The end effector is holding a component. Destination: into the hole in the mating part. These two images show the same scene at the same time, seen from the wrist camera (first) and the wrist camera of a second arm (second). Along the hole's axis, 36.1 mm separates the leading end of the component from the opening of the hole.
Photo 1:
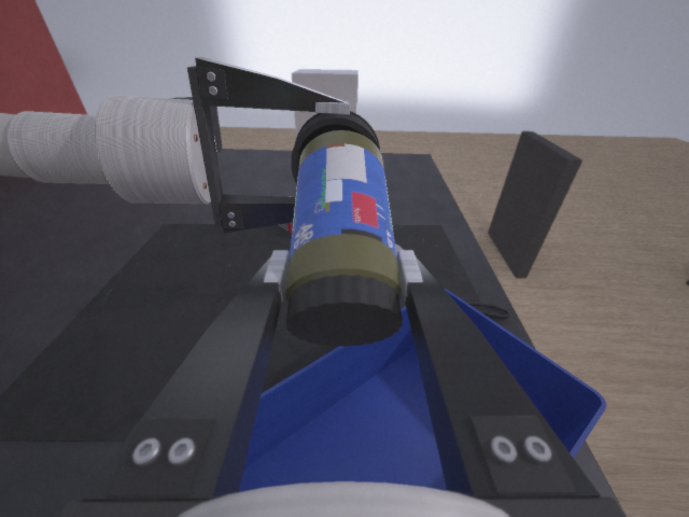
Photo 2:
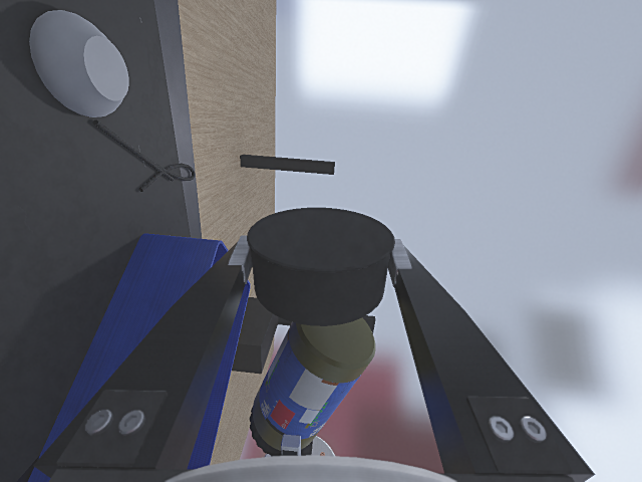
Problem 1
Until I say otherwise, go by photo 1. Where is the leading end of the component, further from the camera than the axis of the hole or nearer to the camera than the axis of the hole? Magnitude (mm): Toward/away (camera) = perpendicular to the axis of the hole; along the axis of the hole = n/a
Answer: nearer, 12.2 mm

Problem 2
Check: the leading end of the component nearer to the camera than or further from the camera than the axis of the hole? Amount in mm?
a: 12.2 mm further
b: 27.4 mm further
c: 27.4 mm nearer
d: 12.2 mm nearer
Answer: d

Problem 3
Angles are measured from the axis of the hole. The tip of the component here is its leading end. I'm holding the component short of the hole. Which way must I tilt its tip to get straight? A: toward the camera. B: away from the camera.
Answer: B

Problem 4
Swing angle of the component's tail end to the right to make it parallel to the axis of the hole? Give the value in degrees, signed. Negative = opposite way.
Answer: -2

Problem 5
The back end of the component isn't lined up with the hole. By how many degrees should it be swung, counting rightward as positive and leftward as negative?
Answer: -2°
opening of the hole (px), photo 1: (336, 167)
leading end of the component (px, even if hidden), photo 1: (341, 166)
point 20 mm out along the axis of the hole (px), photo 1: (336, 176)
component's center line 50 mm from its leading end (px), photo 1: (342, 224)
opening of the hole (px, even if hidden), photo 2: (319, 280)
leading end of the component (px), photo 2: (337, 327)
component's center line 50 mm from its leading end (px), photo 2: (308, 375)
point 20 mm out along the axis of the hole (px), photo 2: (318, 309)
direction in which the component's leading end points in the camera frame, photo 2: [0.38, -0.81, -0.44]
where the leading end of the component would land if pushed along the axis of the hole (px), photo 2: (341, 278)
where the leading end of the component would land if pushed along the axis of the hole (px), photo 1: (341, 151)

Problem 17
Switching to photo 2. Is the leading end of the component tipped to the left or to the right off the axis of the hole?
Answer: right

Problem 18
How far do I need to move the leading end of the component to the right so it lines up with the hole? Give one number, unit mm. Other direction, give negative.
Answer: -12.1

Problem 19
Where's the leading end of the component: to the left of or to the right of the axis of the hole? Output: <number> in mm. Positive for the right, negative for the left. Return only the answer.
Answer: 12.1
